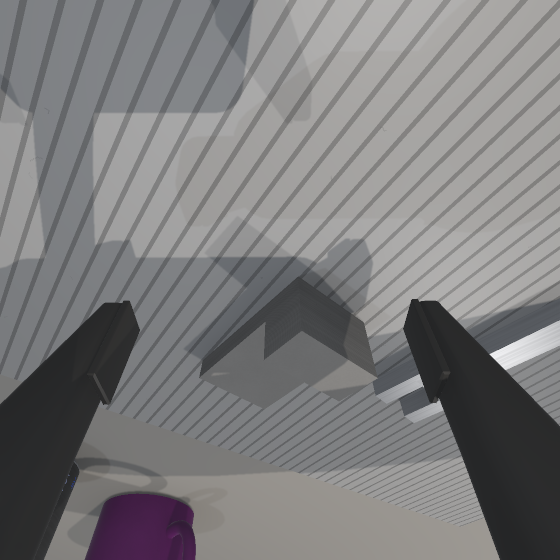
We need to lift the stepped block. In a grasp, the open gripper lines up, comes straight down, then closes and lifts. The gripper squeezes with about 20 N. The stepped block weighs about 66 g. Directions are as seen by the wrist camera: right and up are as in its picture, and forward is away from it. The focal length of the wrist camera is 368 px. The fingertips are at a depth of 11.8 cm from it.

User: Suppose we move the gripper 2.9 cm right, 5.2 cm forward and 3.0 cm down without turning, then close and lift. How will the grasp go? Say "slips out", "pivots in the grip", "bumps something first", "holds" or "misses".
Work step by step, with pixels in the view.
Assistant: Open fingertips: (242, 369) and (430, 368)
Their height above the table: 3.1 cm
Way in: clear.
The fingers overlap it by 0.5 cm from their tips.
Width at the pads: 4.1 cm
Once gripped, the pads press on it about 10° from head-on.
Weight: about 66 g
Center of mass: (292, 350), 1.9 cm horizontally from the middle of where it's gripped
The pads can hold that.
Answer: holds

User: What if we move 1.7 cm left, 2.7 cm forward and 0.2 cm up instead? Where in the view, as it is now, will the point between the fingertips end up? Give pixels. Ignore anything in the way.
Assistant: (230, 304)

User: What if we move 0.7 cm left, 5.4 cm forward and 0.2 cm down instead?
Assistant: (258, 307)

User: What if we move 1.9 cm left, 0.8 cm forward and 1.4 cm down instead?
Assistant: (217, 354)

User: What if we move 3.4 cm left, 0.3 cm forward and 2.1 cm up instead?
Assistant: (169, 248)
